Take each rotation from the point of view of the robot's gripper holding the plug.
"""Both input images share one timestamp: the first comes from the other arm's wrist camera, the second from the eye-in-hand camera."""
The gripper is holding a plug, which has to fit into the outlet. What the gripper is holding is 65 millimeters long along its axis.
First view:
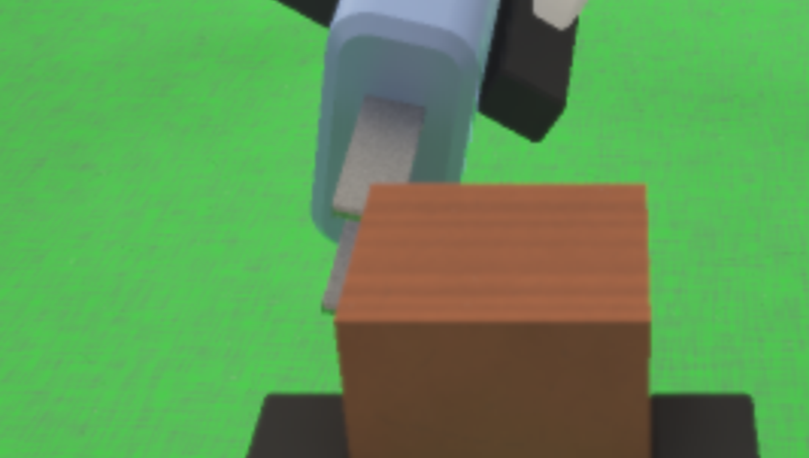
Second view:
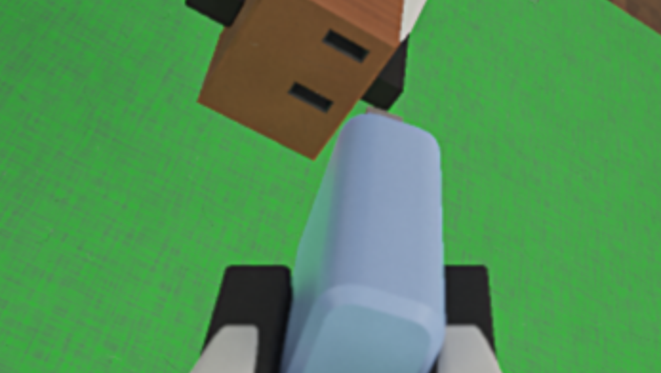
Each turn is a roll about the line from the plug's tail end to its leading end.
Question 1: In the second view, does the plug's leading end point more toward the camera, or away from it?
away
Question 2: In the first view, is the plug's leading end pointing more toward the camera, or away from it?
toward
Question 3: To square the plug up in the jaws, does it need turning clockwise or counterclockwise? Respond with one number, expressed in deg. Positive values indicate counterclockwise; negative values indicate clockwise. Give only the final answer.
20
